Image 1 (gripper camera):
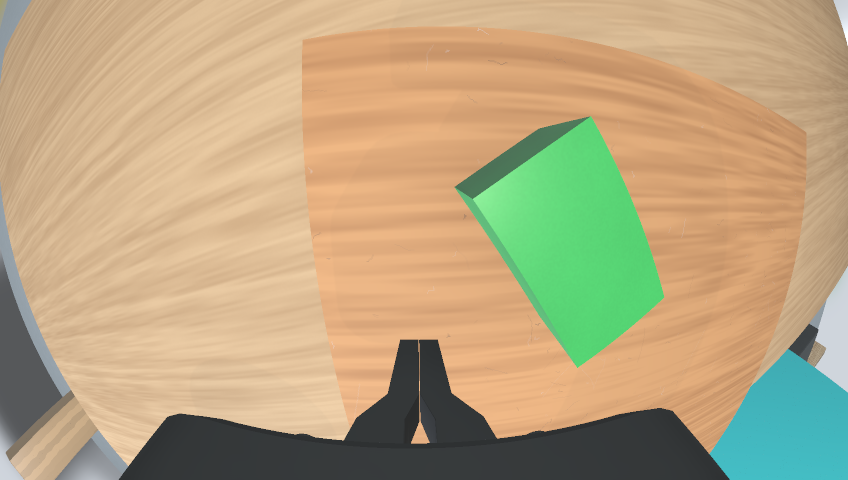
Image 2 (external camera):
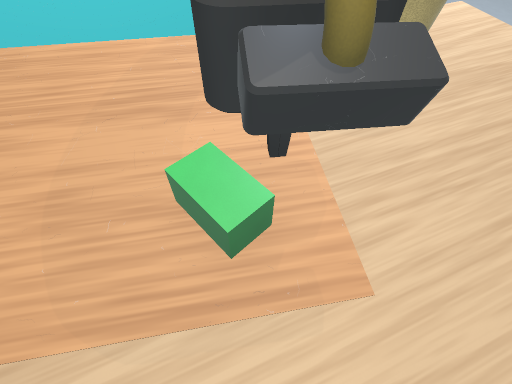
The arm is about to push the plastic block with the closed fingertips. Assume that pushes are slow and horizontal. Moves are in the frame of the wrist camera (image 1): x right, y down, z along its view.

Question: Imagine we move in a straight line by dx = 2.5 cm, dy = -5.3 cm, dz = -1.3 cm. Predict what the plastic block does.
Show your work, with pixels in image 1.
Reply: The push goes from (419, 353) to (505, 187).
In image 1, it goes mostly up.
The center of mass is at (563, 240).
The push's line passes left of the center of mass.
Pushing up, left of the center of mass, turns it clockwise.
Answer: It slides, and turns clockwise by about 30° (seen from above).
